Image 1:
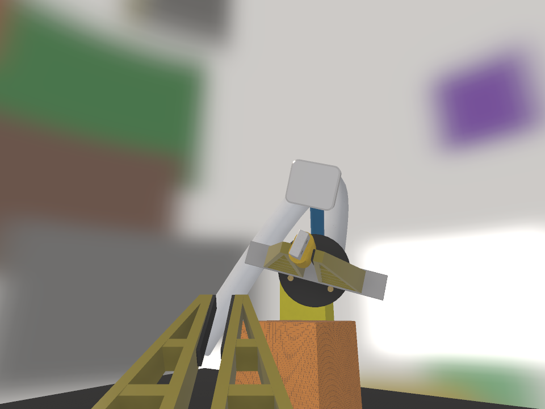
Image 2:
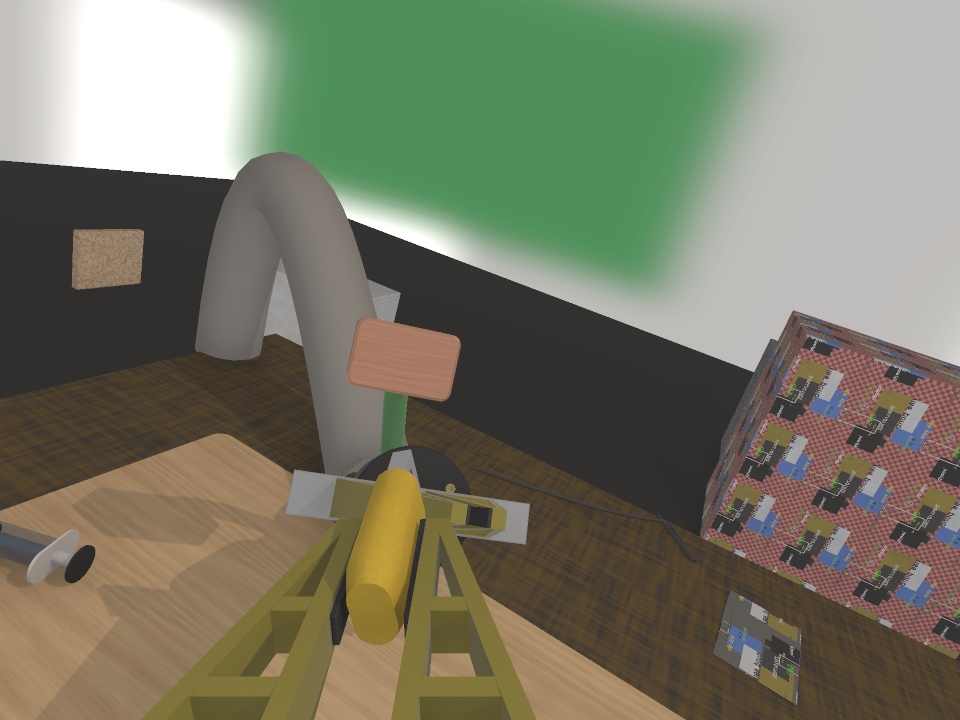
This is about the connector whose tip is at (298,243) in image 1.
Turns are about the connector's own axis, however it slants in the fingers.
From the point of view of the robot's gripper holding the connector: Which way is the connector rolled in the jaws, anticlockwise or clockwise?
anticlockwise
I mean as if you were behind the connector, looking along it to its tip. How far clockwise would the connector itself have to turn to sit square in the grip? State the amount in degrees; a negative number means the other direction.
11
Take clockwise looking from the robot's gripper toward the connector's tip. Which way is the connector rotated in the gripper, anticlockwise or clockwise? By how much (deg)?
anticlockwise, 11°
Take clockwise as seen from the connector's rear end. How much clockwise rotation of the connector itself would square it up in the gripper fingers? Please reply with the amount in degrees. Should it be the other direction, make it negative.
11
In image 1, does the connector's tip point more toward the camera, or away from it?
toward
